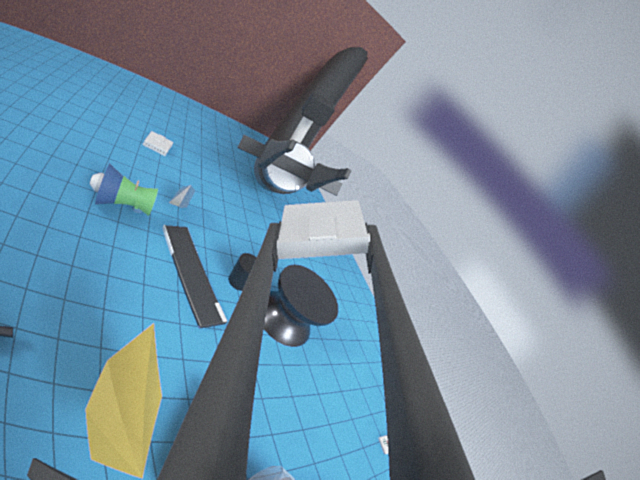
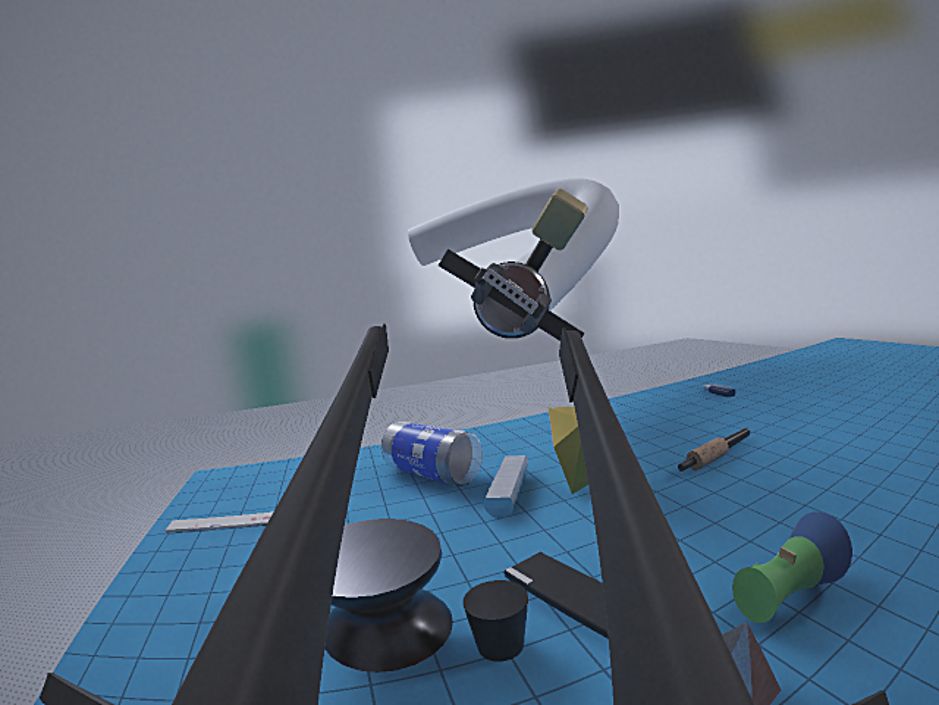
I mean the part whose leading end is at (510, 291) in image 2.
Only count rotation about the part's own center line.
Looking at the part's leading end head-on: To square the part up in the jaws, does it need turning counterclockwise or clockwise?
Counterclockwise

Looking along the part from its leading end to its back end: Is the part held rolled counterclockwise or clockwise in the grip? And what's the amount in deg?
Clockwise, 5°

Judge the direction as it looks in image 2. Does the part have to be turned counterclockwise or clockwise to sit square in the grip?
Counterclockwise

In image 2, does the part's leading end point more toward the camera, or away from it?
Toward
